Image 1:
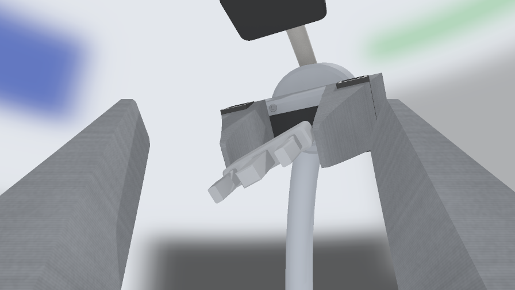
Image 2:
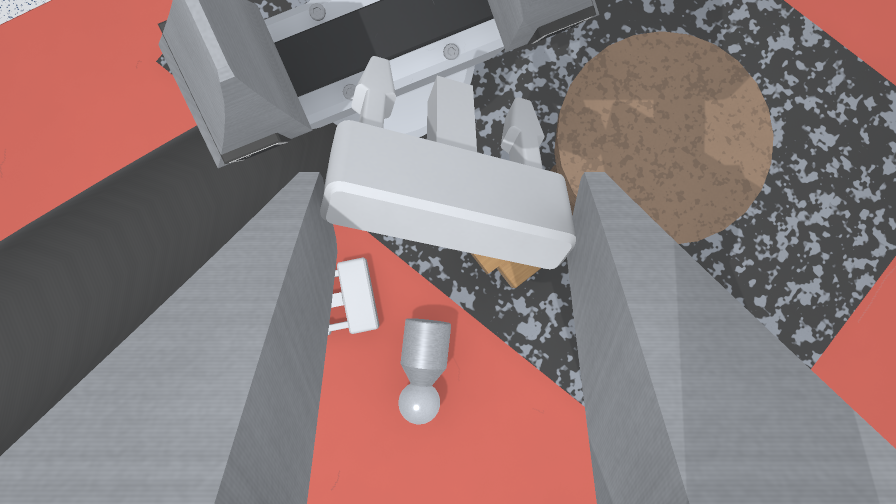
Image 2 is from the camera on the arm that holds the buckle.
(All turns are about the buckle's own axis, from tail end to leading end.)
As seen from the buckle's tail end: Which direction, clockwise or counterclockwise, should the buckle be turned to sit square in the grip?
counterclockwise

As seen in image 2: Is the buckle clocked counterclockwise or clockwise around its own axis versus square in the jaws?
clockwise

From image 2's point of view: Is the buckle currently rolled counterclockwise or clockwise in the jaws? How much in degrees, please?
clockwise, 19 degrees

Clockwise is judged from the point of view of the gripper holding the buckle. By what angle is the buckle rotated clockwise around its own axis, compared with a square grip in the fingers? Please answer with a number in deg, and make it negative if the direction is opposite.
19
